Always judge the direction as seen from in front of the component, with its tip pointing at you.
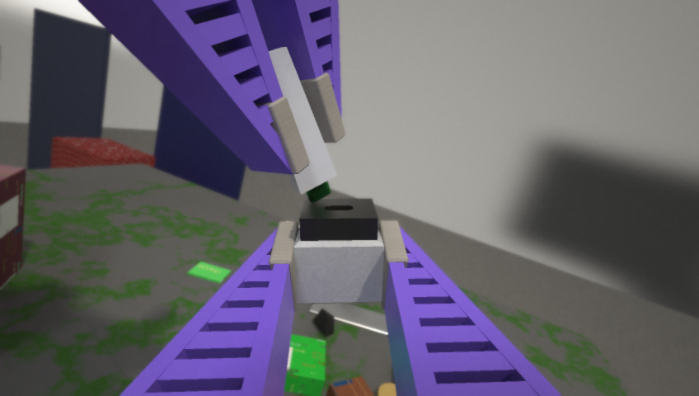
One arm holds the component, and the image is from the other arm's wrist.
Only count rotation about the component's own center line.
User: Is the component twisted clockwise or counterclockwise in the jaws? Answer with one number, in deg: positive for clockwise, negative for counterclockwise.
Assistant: -25
